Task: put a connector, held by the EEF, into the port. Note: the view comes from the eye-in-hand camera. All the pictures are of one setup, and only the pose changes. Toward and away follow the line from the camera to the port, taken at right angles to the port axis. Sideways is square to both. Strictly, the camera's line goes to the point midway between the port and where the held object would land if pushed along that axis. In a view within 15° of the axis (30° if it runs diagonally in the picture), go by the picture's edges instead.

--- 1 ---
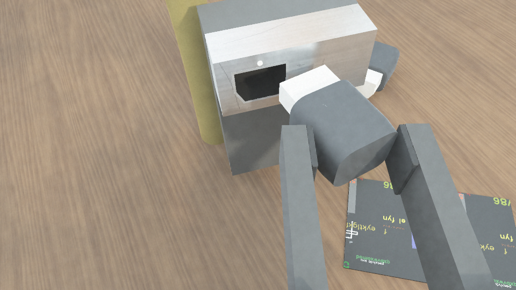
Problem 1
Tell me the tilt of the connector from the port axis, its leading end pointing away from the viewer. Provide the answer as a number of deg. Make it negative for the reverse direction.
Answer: -5
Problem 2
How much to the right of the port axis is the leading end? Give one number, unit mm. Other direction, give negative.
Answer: +13.2
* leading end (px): x=300, y=88

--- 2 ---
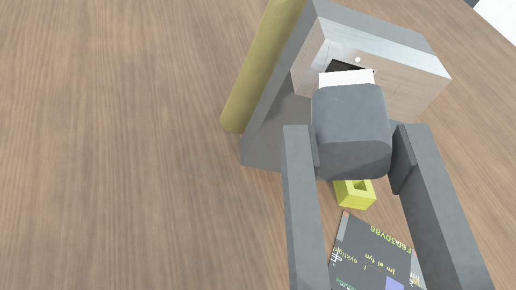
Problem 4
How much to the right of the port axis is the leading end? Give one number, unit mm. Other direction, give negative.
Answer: -0.6
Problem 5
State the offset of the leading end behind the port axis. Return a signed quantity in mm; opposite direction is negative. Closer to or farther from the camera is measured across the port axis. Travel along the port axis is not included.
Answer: -6.9
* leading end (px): x=345, y=85

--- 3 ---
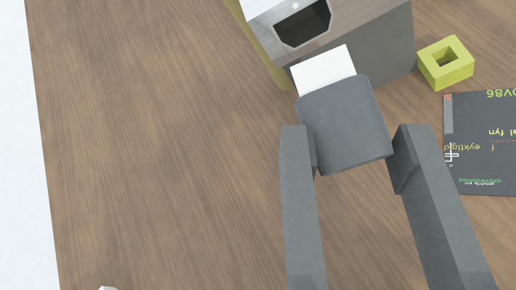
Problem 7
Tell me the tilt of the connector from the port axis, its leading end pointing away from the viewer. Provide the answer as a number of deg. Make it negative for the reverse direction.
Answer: -20
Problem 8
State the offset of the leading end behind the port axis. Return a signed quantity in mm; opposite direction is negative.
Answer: +3.7
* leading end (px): x=320, y=62
